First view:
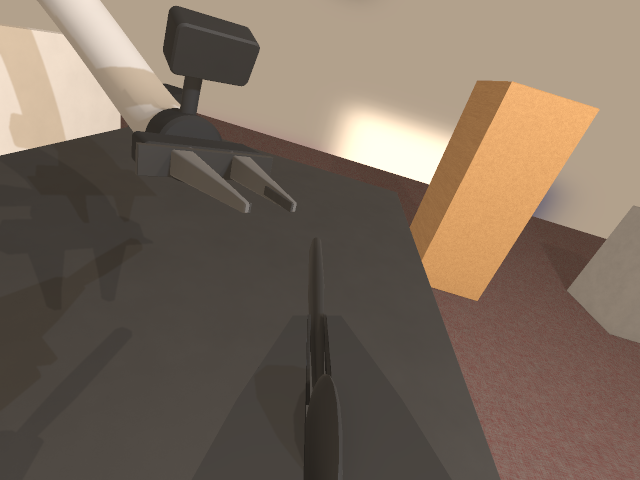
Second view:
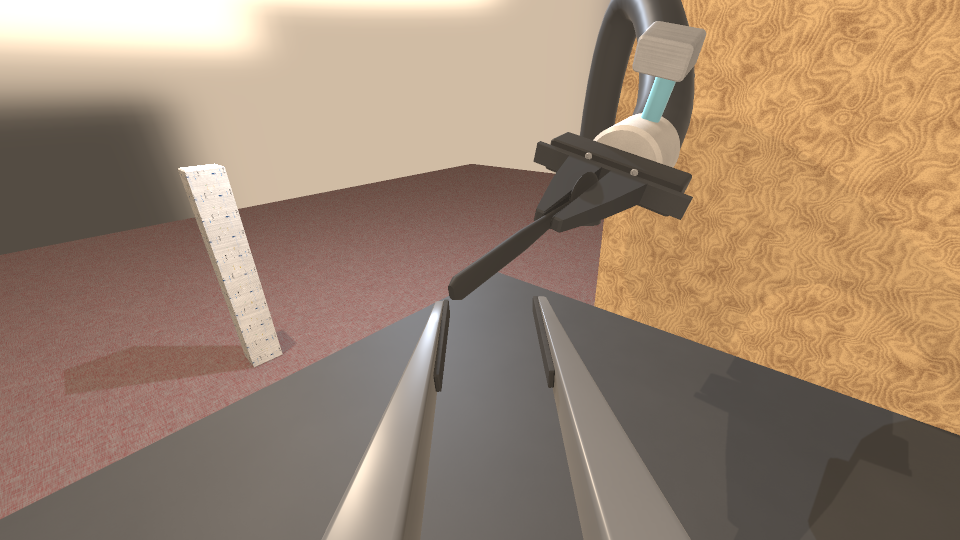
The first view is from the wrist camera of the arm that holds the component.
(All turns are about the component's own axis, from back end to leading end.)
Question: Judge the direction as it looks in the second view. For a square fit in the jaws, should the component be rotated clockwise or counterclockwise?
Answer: clockwise
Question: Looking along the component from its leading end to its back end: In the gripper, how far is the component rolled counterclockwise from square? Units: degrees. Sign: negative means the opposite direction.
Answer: 16
